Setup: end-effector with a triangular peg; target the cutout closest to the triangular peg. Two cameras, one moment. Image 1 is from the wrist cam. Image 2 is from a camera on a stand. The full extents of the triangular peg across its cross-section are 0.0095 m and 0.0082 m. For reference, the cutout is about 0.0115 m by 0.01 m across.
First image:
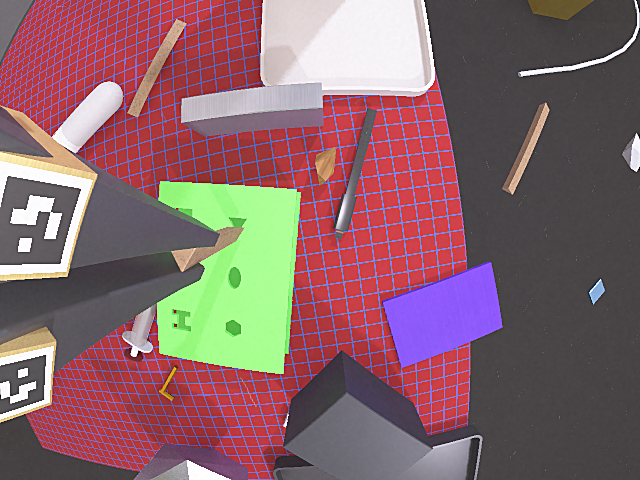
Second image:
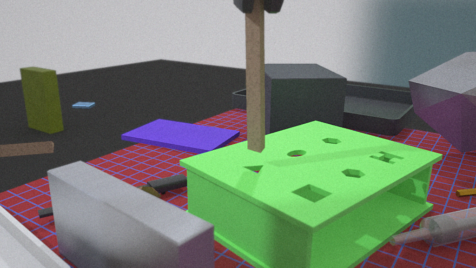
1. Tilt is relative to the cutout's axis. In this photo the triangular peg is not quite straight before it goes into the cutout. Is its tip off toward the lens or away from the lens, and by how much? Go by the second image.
Toward the lens, 3°
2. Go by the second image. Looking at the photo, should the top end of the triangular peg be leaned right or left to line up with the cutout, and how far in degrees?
Right, 2°
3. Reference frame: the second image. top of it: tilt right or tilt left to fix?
right
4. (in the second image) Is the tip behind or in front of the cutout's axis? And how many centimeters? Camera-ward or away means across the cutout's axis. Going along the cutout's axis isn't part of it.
0.44 cm behind
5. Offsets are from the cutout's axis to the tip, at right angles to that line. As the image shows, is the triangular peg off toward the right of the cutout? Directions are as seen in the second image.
Yes
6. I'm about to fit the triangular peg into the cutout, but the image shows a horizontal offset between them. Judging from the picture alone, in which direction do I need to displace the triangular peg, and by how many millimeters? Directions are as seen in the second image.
Left, 1.3 mm.
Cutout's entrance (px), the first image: (237, 223)
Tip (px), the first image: (236, 231)
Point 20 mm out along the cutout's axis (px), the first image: (227, 225)
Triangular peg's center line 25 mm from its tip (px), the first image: (226, 236)
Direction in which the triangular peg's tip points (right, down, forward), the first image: [-0.05, -0.11, 0.99]
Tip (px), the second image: (257, 150)
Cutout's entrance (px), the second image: (254, 168)
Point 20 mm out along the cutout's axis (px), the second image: (255, 130)
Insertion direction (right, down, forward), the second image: [-0.01, 0.95, 0.31]
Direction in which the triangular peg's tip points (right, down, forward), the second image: [0.02, 0.97, 0.26]
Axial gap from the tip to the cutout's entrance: 0.83 cm
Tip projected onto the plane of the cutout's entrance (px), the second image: (257, 165)
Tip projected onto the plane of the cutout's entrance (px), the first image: (240, 230)
